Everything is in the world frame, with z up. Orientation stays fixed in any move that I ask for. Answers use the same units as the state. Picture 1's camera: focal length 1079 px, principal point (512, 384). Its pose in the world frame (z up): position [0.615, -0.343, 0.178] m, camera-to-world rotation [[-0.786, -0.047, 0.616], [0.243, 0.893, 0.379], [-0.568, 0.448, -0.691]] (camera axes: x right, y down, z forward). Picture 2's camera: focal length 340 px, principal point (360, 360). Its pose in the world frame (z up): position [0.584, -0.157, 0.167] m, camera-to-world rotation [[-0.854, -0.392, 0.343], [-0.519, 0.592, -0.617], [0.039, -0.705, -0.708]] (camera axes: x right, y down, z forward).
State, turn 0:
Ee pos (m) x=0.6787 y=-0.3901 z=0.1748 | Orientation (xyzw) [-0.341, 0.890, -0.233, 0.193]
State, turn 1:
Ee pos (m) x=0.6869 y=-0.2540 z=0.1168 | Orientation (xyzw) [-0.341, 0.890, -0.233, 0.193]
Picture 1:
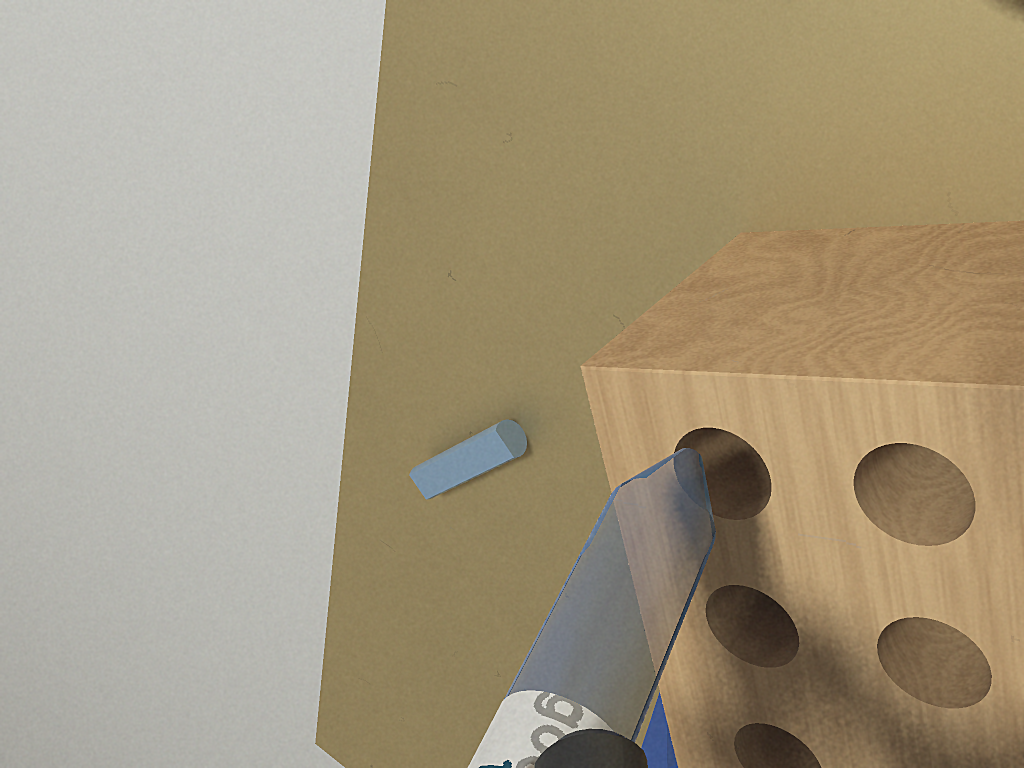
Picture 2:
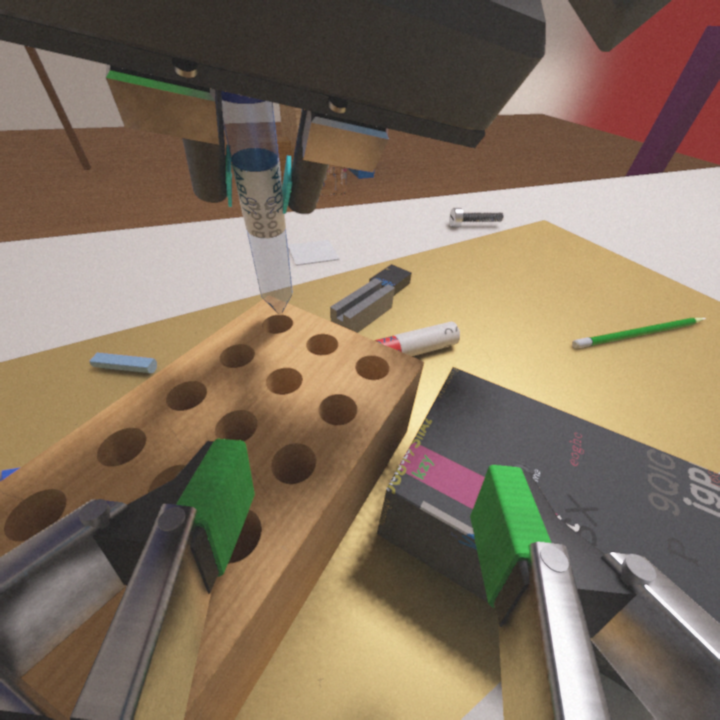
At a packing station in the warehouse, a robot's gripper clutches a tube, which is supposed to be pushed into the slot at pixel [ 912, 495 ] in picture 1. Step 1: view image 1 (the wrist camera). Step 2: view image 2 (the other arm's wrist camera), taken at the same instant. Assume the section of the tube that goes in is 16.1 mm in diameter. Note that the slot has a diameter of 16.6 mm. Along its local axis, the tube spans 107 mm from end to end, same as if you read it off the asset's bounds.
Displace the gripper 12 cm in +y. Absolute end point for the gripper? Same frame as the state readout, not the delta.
x=0.6869 y=-0.1340 z=0.1168
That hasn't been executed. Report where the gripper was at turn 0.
x=0.6787 y=-0.3901 z=0.1748
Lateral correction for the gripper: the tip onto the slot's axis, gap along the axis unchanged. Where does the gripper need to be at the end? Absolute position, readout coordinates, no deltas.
x=0.6552 y=-0.2489 z=0.1168
